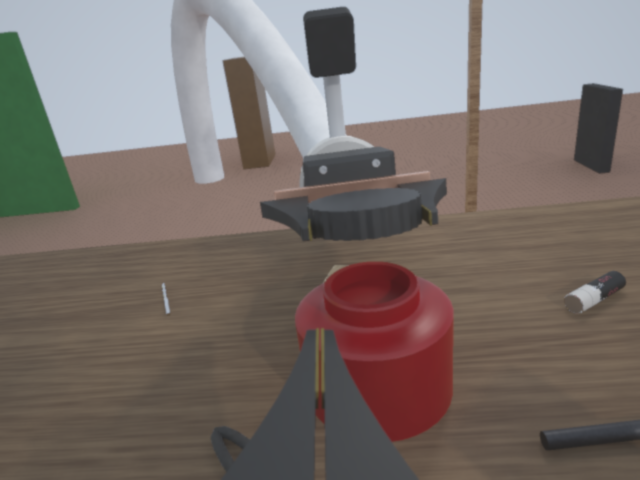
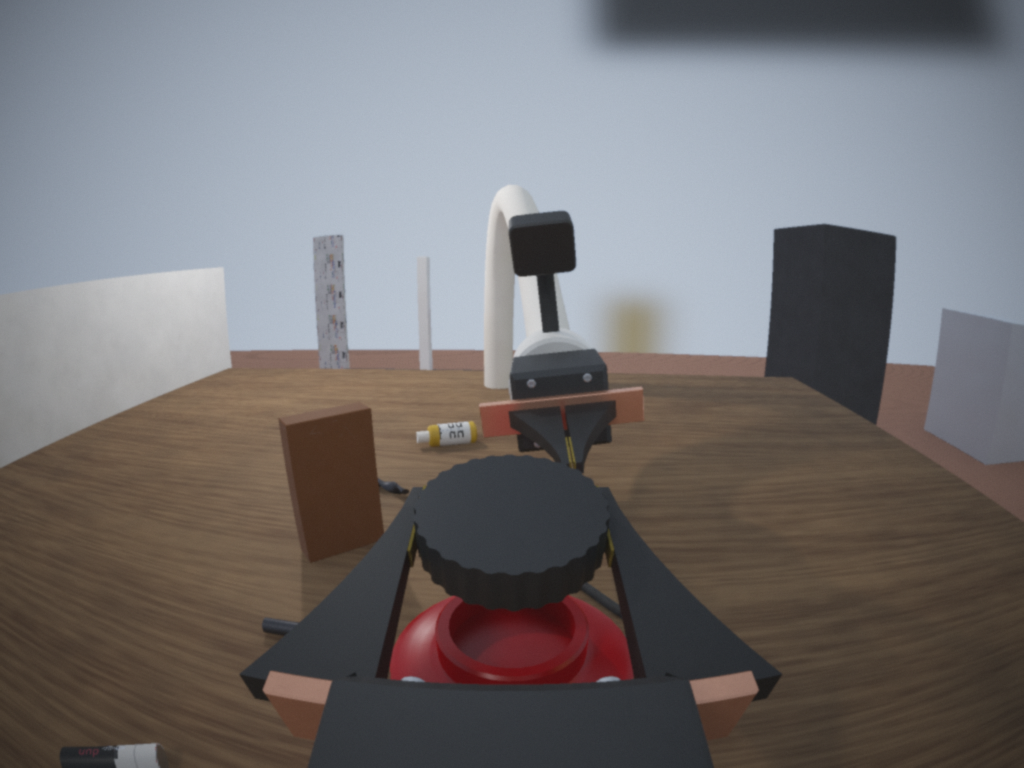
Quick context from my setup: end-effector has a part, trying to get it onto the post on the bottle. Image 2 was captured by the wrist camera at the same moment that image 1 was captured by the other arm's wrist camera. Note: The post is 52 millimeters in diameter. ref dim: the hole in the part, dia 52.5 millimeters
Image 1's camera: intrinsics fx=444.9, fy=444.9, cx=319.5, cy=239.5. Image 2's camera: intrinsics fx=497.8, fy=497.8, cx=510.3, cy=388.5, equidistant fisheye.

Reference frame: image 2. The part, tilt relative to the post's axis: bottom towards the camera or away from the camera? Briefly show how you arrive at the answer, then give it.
If it were straight, the part would be seen about 58° from end-on
It's seen about 49° from end-on
Its back end leans 58 - 49 = 9° towards the camera, so its bottom points away from the camera
Answer: Away
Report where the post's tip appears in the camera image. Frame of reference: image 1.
(370, 282)
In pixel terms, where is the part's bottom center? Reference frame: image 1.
(365, 225)
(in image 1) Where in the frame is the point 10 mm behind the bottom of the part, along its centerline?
(363, 206)
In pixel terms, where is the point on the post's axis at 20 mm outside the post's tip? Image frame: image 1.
(367, 249)
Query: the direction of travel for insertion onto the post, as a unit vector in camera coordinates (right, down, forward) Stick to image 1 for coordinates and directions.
[0.12, 0.90, 0.41]
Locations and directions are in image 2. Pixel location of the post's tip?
(512, 623)
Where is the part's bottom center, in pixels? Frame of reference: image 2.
(511, 541)
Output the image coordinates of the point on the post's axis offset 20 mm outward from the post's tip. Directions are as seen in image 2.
(512, 577)
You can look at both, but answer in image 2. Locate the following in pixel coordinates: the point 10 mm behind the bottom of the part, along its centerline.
(511, 515)
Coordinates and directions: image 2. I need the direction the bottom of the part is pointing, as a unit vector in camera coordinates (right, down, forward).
[0.00, 0.91, 0.41]
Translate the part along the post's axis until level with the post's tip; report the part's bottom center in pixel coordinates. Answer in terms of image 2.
(511, 623)
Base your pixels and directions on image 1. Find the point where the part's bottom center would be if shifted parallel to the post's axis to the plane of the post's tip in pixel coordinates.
(370, 282)
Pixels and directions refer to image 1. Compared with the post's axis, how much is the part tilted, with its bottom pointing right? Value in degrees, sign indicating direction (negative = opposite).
+1
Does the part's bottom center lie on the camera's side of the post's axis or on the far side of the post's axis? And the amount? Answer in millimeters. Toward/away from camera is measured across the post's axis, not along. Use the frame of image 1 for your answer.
0.0 mm
